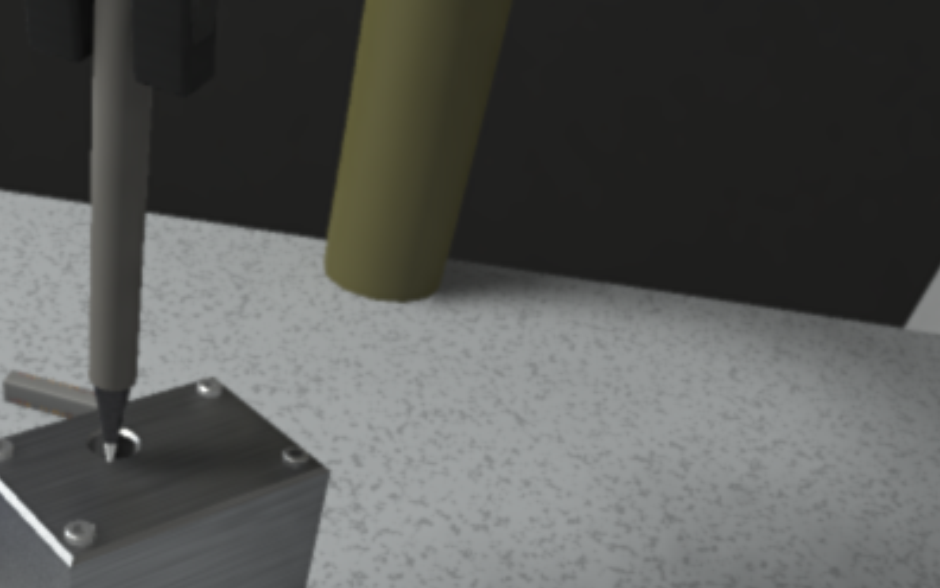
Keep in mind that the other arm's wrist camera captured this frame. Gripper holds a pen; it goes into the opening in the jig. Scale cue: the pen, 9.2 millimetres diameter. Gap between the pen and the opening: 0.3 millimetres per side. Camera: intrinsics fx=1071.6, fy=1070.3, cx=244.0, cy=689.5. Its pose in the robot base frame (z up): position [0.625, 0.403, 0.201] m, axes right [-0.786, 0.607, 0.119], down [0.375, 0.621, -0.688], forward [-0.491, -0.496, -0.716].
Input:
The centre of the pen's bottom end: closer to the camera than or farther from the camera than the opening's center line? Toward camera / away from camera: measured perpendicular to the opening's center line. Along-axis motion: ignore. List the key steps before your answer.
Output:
Bottom at [109, 460], opening at [113, 442]
Gap along the axis ≈ 0.4 mm
Pushed straight in, it lands at [109, 462]
Its miss has a component of 19.7 px closer to the camera
Scale that way ≈ 2.81 px/mm
Offset = 19.7 / 2.81 = 7.0 mm
Final answer: closer

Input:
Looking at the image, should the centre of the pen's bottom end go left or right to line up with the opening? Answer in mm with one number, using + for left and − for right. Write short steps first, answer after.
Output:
Bottom at [109, 460], opening at [113, 442]
Gap along the axis ≈ 0.4 mm
Pushed straight in, it lands at [109, 462]
Its miss has a component of 2.8 px left
Scale that way ≈ 4.95 px/mm
Offset = 2.8 / 4.95 = 0.6 mm
Final answer: -0.6

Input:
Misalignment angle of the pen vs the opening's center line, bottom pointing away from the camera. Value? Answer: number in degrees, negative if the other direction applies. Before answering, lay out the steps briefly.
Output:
Bottom at [109, 460]
50 mm back along its center line: [118, 210]
If it were straight, that would be at [118, 210]
The difference has a component of 0.0 px farther from the camera
At about 2.48 px/mm, that's 0.0 / 2.48 = 0.0 mm
Its top leans asin(0.0 / 50) = 0° that way
Final answer: 0

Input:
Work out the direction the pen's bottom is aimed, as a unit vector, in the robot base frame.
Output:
[0.00, 0.00, -1.00]

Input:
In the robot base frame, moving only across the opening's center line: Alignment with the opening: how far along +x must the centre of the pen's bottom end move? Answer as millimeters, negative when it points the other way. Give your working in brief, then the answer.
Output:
Move right ≈ 0.6 mm, along [-0.83, 0.56, 0.00]
Move farther from the camera ≈ 7.0 mm, along [-0.56, -0.83, 0.00]
x: 0.6 × -0.83 + 7.0 × -0.56 = -4.4 mm
Final answer: -4.4

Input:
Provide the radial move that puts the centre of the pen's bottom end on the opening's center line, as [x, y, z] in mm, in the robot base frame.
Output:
[-4.4, -5.5, 0.0]
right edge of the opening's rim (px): [137, 444]
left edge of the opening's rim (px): [89, 441]
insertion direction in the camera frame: [-0.12, 0.69, 0.72]
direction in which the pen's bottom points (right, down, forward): [-0.12, 0.69, 0.72]
